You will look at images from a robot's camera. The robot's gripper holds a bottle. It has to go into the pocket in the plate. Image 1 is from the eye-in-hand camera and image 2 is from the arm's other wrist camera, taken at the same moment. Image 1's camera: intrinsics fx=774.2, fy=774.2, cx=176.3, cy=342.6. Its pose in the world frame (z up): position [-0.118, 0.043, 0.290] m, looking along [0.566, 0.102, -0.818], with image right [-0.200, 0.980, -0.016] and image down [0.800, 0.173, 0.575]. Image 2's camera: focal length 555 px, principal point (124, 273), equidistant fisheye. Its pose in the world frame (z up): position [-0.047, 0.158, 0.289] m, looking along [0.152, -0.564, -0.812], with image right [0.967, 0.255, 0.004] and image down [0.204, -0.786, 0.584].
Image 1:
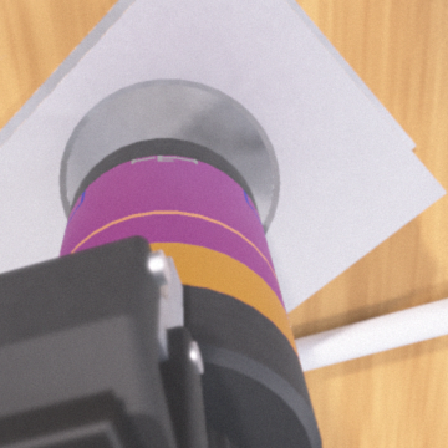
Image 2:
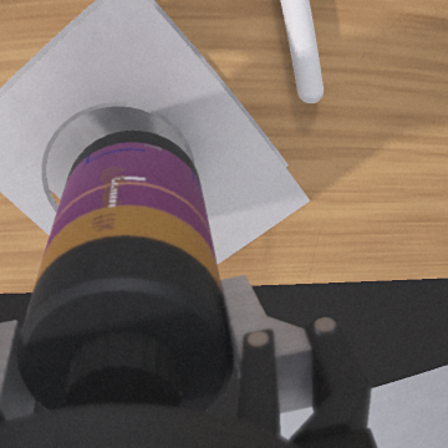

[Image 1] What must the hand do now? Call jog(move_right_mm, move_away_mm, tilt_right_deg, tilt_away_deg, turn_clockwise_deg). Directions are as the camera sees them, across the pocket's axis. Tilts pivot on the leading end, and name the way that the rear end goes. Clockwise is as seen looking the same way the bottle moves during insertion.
jog(0.9, -6.6, -2, 3, 0)
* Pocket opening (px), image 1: (169, 190)
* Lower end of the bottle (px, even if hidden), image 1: (164, 229)
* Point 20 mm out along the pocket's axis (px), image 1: (167, 220)
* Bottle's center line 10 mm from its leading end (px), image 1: (164, 243)
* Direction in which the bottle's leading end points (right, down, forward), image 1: [-0.02, -0.54, 0.84]
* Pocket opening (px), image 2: (118, 175)
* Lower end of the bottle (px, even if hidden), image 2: (133, 192)
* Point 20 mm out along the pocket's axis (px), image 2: (117, 197)
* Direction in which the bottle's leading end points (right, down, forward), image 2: [0.04, -0.55, 0.83]
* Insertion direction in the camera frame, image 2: [0.00, -0.58, 0.81]
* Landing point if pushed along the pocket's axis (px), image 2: (133, 179)
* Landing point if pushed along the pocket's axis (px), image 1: (165, 210)
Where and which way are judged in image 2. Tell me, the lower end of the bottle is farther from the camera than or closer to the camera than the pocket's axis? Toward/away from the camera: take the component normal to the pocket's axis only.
Farther
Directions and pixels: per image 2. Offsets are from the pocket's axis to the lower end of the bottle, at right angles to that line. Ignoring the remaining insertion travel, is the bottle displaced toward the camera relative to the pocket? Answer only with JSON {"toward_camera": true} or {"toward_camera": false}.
{"toward_camera": false}
